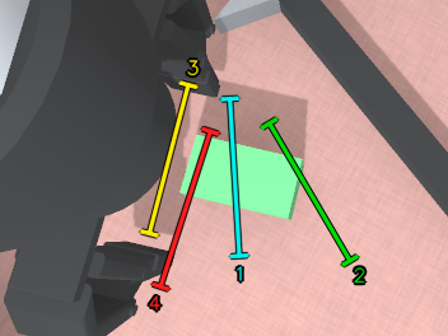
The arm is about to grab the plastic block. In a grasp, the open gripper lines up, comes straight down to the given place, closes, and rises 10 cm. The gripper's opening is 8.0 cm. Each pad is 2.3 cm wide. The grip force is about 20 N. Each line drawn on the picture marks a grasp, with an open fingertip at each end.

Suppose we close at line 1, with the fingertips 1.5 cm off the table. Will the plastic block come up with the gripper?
Yes.
